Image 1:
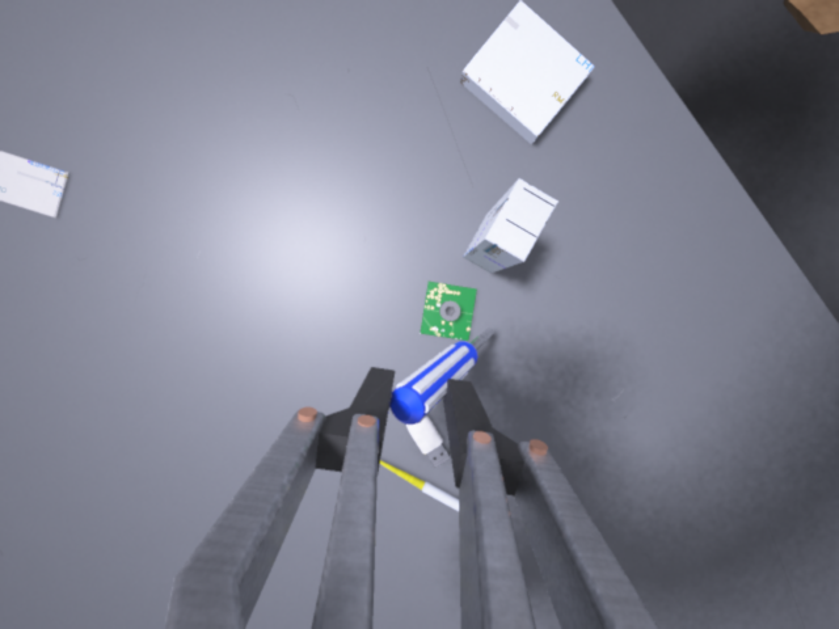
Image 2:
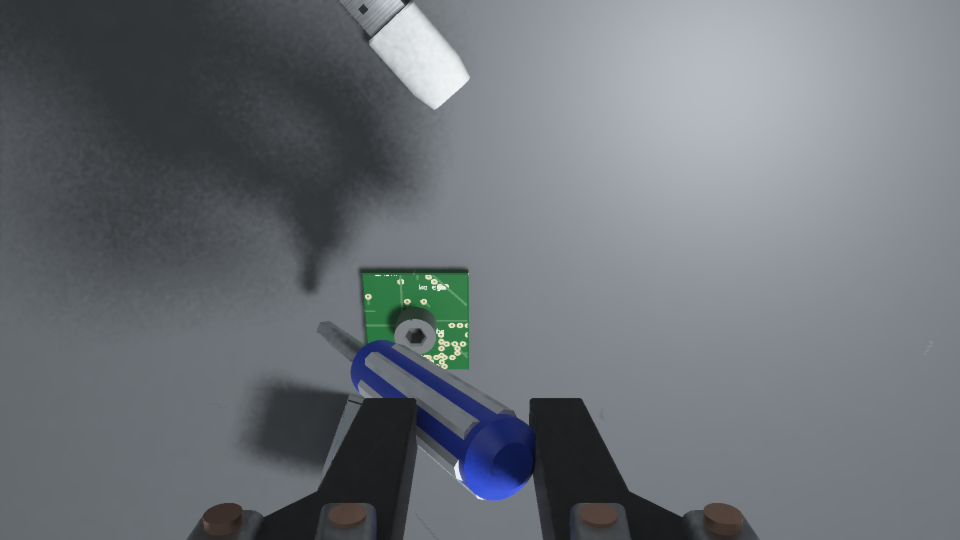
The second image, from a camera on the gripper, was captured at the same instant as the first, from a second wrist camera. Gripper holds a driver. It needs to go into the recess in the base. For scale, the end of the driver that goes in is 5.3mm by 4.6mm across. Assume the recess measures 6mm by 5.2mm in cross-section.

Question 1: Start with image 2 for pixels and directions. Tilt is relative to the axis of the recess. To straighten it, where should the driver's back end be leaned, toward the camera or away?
It should be leaned away from the camera.
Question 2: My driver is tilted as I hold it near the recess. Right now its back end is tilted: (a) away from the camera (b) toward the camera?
b
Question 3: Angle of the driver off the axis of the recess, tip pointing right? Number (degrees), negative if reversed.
-22
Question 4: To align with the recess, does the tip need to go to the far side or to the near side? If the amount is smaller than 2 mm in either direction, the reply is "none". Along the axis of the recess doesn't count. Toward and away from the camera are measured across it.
none
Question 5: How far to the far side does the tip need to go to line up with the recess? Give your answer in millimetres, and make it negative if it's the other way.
+1.6
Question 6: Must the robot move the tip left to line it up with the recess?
no
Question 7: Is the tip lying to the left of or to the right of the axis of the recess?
left
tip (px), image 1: (490, 331)
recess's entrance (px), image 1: (450, 311)
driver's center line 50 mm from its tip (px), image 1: (459, 359)
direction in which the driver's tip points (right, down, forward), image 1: [0.47, -0.21, 0.85]
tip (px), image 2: (325, 329)
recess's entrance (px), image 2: (415, 337)
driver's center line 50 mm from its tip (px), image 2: (389, 376)
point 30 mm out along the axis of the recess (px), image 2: (406, 397)
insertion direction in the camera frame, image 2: [0.00, -0.44, 0.90]
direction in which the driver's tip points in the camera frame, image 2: [-0.47, -0.14, 0.87]
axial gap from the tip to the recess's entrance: 9.5 mm
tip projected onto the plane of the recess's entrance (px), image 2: (331, 312)
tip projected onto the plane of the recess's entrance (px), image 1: (486, 330)
